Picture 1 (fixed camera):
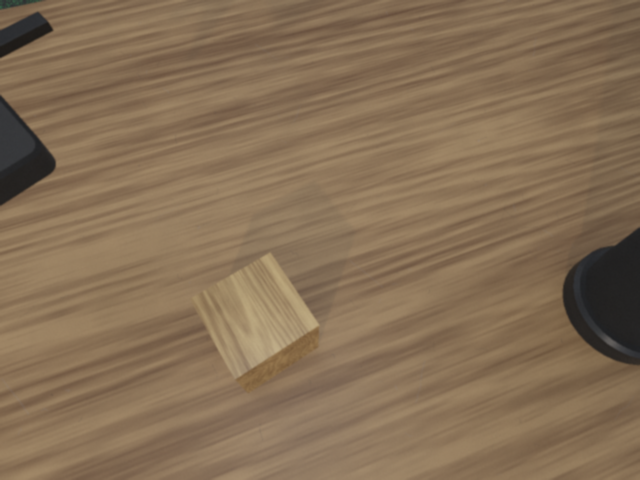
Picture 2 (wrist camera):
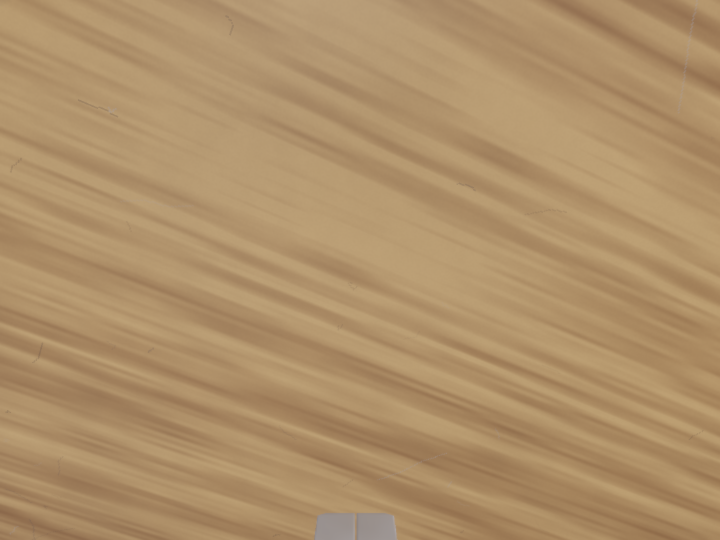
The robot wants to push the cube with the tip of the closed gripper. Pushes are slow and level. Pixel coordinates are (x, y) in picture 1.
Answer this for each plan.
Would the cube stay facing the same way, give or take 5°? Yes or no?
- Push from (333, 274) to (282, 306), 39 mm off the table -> Yes
